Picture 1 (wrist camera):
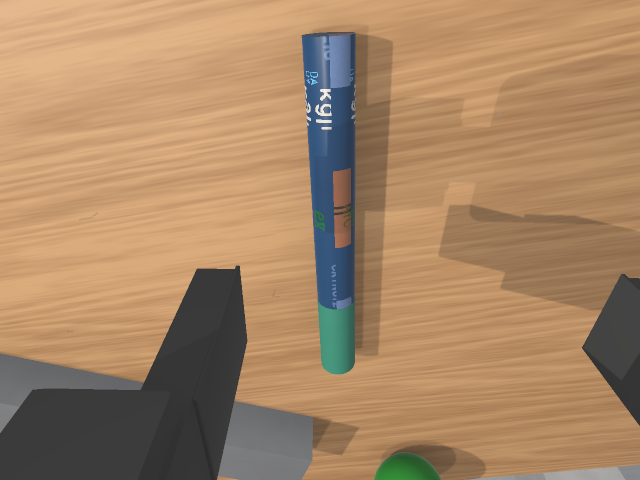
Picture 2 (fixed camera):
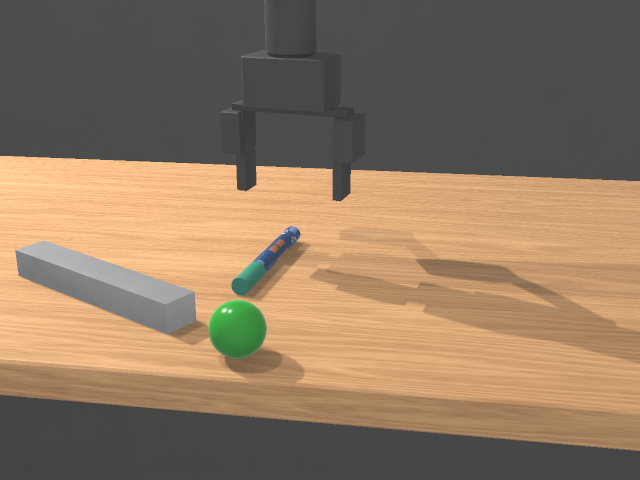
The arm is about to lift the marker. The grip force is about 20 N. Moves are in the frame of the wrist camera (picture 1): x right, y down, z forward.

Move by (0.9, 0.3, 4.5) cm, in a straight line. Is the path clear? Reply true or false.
true
